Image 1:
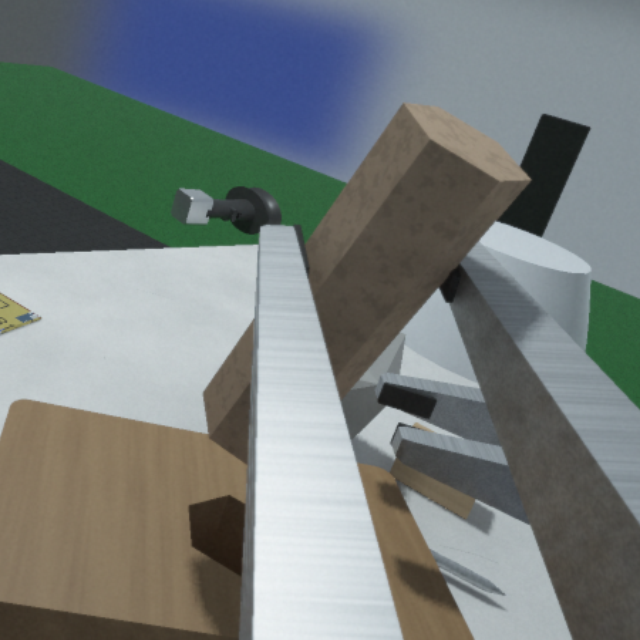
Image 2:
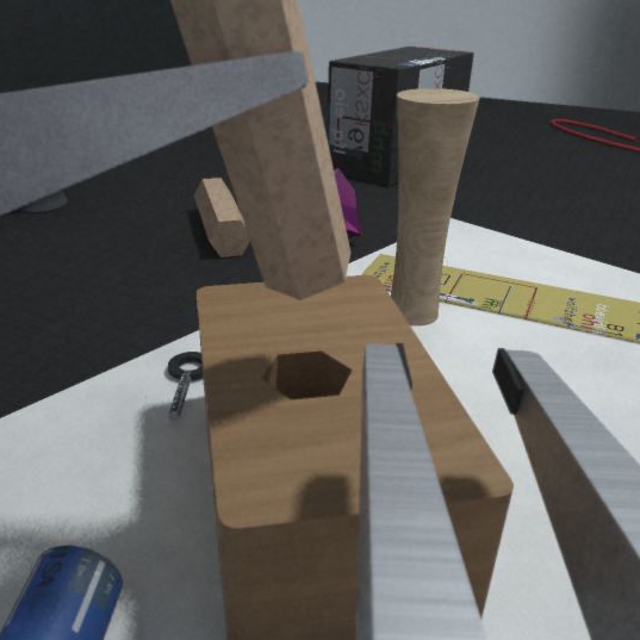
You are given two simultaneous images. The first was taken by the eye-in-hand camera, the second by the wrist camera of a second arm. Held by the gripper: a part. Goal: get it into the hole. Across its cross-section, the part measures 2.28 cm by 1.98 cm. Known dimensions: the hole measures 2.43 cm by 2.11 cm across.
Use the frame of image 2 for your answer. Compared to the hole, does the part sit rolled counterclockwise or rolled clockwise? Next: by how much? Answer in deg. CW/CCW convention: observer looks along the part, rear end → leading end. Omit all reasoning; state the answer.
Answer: 8° counterclockwise
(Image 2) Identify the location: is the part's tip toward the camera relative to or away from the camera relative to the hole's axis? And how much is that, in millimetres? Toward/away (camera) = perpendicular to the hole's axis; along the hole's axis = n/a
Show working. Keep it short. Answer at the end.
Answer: Image 2: leading end at (308, 269), hole at (307, 374)
Image 1: leading end at (247, 423), hole at (235, 533)
Let g be the gap along the axis, d the offset away from image 2's camera, and s the offset to the right in image 2
s ≈ -0.2 mm
In image 2 it looks 25.6 mm out along the axis: 0.83 g + 0.56 d = 25.6
In image 1 it looks -5.2 mm across the axis (right is positive): -0.99 d - 0.17 s = -5.2
Solving: g = 27.3 mm, d = 5.3 mm
Answer: 5.3 mm away
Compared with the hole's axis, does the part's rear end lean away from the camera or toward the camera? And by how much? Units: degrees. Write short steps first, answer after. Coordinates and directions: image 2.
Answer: If it were straight, the part would be seen about 65° from end-on
It's seen about 53° from end-on
Its rear end leans 65 - 53 = 12° toward the camera, so its leading end points away from the camera
Answer: 12° toward
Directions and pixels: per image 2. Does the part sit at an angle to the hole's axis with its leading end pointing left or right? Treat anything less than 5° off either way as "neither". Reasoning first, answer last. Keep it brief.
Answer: Leading end at (308, 269)
50 mm back along its center line: (254, 70)
If it were straight, that would be at (312, 49)
The difference has a component of 55.9 px left
At about 4.97 px/mm, that's 55.9 / 4.97 = 11.2 mm
Its rear end leans asin(11.2 / 50) = 13° that way, so its leading end points right
Answer: Right
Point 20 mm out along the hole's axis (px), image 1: (261, 459)
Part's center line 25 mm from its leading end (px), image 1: (307, 345)
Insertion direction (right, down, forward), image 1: [-0.26, 0.92, 0.29]
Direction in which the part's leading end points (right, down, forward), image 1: [-0.42, 0.75, 0.51]
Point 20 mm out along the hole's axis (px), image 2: (308, 306)
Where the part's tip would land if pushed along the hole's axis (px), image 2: (306, 362)
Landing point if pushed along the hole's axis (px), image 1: (212, 526)
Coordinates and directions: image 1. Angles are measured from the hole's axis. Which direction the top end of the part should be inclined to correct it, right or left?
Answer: It should be inclined to the left.
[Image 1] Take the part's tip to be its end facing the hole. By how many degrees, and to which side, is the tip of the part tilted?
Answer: 14° to the left
